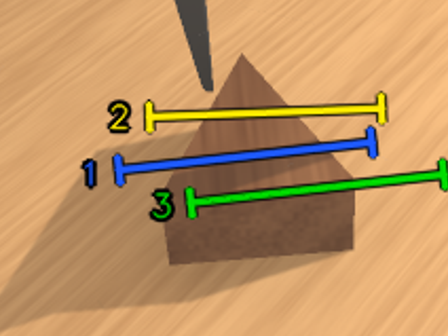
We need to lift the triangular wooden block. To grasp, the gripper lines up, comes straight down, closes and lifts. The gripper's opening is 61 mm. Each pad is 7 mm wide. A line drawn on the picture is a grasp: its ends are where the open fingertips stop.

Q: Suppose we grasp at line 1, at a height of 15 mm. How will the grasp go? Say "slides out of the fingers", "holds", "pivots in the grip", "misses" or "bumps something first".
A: holds
